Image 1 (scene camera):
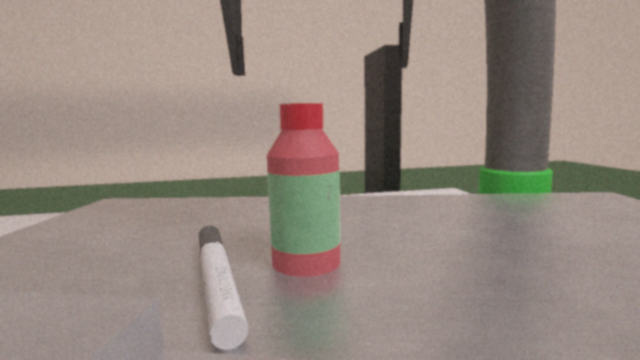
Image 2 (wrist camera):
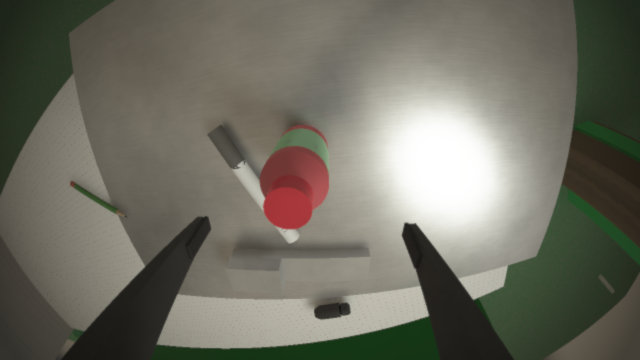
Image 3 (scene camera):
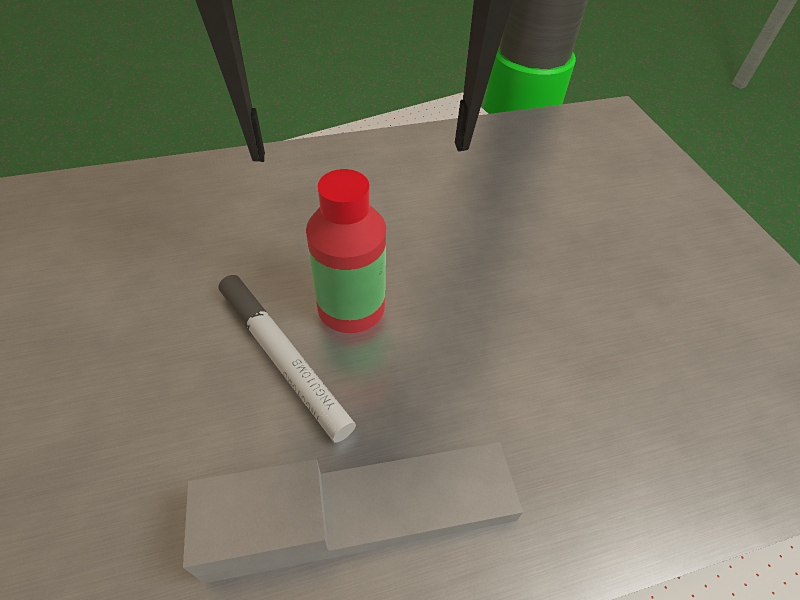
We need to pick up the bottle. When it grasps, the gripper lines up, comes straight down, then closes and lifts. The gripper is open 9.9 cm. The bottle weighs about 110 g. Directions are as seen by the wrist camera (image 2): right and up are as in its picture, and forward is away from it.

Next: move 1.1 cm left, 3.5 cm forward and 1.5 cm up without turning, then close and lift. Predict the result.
It's held firmly, and lifts cleanly.

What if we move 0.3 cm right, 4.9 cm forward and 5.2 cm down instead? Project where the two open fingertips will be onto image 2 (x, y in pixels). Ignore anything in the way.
(246, 280) and (382, 284)

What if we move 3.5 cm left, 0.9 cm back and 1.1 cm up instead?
(147, 200) and (335, 210)

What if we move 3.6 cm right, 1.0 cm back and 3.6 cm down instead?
(277, 299) and (464, 292)

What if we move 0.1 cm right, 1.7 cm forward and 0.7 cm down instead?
(224, 230) and (395, 235)
